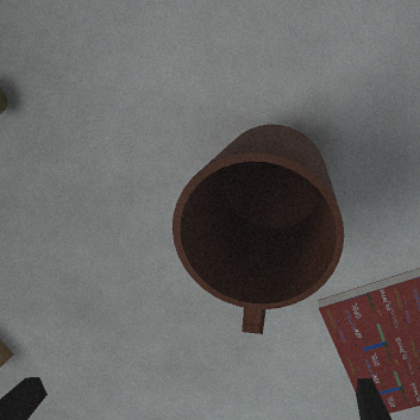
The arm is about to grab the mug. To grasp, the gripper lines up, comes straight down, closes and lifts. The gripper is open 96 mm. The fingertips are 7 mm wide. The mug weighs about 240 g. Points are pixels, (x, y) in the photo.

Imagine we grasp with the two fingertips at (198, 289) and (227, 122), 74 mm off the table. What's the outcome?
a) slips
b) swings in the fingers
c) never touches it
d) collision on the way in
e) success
a
